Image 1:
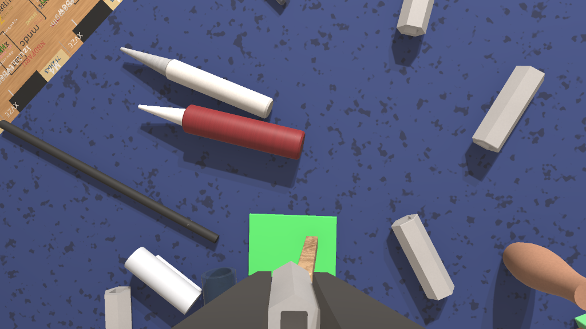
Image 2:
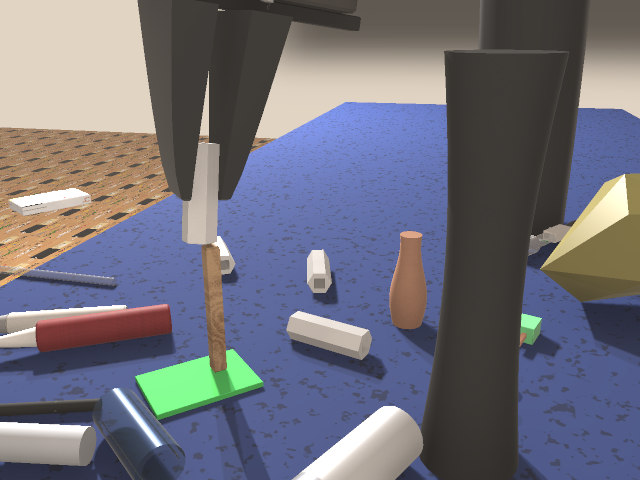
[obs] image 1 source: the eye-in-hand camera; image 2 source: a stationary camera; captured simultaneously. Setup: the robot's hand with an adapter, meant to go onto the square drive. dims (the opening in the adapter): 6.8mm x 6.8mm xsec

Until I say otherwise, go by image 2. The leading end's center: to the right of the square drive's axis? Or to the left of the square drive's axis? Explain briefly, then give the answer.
Leading end at (199, 241), square drive at (210, 245)
Gap along the axis ≈ 2.4 mm
Pushed straight on, it lands at (199, 246)
Its miss has a component of 10.6 px left
Scale that way ≈ 2.36 px/mm
Offset = 10.6 / 2.36 = 4.5 mm
Answer: Left
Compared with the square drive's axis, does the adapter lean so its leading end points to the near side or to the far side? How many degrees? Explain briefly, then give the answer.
If it were straight, the adapter would be seen about 71° from end-on
It's seen about 79° from end-on
Its tail end leans 79 - 71 = 8° to the far side, so its leading end points to the near side
Answer: Near side, 8 deg
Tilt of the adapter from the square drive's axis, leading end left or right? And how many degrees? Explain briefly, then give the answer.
Leading end at (199, 241)
30 mm back along its center line: (200, 171)
If it were straight, that would be at (194, 173)
The difference has a component of 6.7 px right
At about 2.44 px/mm, that's 6.7 / 2.44 = 2.7 mm
Its tail end leans asin(2.7 / 30) = 5° that way, so its leading end points left
Answer: Left, 5 deg
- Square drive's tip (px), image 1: (303, 281)
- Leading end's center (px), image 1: (290, 281)
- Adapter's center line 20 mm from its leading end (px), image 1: (291, 297)
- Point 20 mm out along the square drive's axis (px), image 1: (298, 304)
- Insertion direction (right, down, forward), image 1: [0.10, -0.02, 0.99]
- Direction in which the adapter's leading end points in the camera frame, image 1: [-0.03, 0.08, 1.00]
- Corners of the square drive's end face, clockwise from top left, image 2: (202, 244), (213, 242), (218, 246), (206, 248)
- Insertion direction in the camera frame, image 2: [0.00, 0.94, 0.33]
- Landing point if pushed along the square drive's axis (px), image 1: (291, 279)
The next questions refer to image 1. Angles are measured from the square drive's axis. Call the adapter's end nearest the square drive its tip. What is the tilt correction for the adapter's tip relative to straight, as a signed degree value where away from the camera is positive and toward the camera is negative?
-8°
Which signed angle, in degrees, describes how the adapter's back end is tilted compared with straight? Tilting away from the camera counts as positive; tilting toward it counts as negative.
-8°
